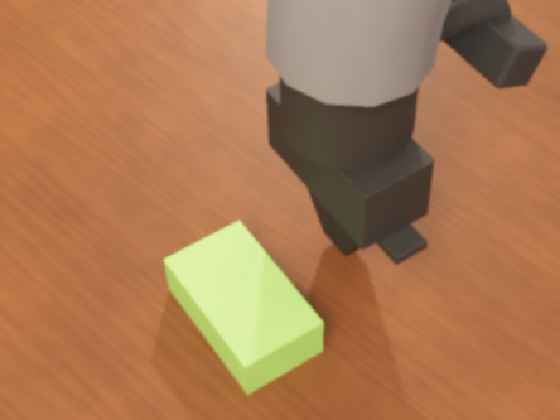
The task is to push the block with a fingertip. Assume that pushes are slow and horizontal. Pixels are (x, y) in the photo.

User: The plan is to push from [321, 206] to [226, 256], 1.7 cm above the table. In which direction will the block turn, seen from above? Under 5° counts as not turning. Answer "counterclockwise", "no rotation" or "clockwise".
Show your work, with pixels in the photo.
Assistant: In the photo, it goes mostly left.
The center of mass is at [243, 305]. Projected to the push's height, it's at [242, 300].
The push's line passes above the center of mass.
Pushing left, above the center of mass, turns it counterclockwise.
Answer: counterclockwise
